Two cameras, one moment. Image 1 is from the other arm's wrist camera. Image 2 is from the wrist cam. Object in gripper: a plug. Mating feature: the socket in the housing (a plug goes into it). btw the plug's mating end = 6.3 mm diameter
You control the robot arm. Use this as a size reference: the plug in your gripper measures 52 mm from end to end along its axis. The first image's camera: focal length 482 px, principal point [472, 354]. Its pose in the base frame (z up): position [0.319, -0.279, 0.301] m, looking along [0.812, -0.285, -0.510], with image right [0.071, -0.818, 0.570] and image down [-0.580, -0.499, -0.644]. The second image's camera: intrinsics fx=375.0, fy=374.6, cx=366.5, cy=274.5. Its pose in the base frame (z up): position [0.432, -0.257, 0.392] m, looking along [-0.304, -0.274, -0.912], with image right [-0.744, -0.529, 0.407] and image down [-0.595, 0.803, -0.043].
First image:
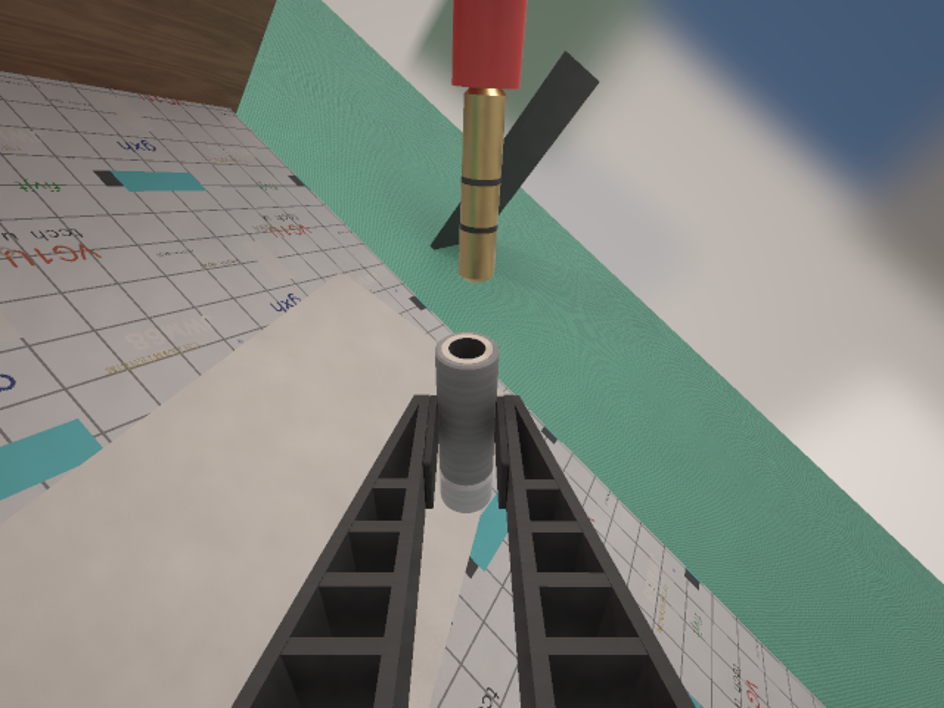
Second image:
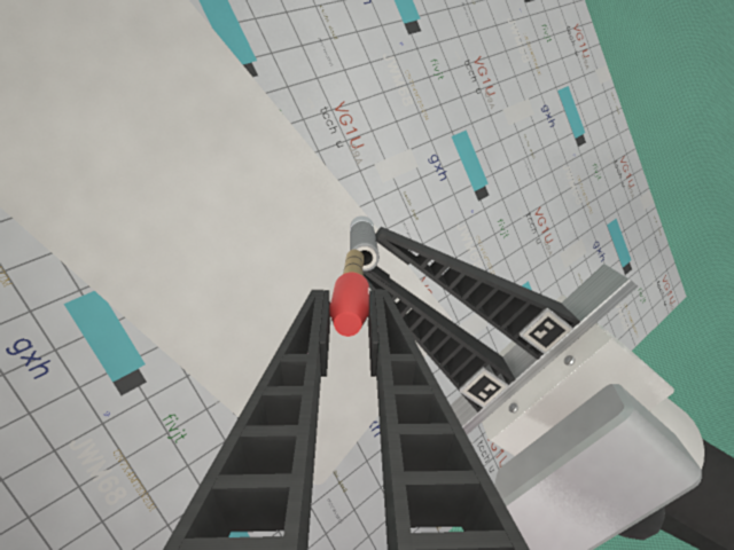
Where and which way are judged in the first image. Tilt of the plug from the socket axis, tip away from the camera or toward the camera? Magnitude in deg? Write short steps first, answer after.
If it were straight, the plug would be seen about 63° from end-on
It's seen about 68° from end-on
Its back end leans 68 - 63 = 5° away from the camera, so its tip points toward the camera
Answer: Toward, 5 degrees

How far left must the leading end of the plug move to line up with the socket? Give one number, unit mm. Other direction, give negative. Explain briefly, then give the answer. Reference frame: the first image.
Tip at [476, 277], socket at [467, 348]
Gap along the axis ≈ 11.1 mm
Pushed straight in, it lands at [475, 330]
Its miss has a component of 7.6 px right
Scale that way ≈ 5.34 px/mm
Offset = 7.6 / 5.34 = 1.4 mm
Answer: 1.4

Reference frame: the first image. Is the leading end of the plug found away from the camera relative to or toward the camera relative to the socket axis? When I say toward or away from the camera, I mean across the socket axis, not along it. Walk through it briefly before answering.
The first image: tip at [476, 277], socket at [467, 348]
The second image: tip at [354, 256], socket at [364, 257]
Let g be the gap along the axis, d the offset away from the first image's camera, and s the offset to the right in the first image
s ≈ 1.4 mm
In the first image it looks 12.6 mm out along the axis: 0.82 g + 0.57 d - 0.01 s = 12.6
In the second image it looks -0.6 mm out along the axis: 0.37 g - 0.63 d - 0.68 s = -0.6
Solving: g = 11.2 mm, d = 6.0 mm
Answer: Away

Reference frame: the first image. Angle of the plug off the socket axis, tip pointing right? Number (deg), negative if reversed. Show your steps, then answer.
Tip at [476, 277]
30 mm back along its center line: [485, 86]
If it were straight, that would be at [479, 87]
The difference has a component of 6.5 px right
At about 6.9 px/mm, that's 6.5 / 6.9 = 0.9 mm
Its back end leans asin(0.9 / 30) = 2° that way, so its tip points left
Answer: -2

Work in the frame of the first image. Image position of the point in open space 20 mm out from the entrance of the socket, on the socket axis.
[467, 244]

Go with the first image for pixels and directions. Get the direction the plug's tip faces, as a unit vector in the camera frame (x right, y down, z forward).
[-0.04, 0.85, 0.52]

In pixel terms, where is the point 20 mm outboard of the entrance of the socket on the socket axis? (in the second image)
[366, 279]

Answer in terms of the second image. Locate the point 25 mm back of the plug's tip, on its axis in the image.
[352, 282]

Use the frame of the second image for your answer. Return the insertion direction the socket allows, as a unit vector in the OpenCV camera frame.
[-0.04, -0.42, 0.91]

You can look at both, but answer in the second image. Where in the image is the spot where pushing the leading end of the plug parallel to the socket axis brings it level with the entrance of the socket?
[354, 246]
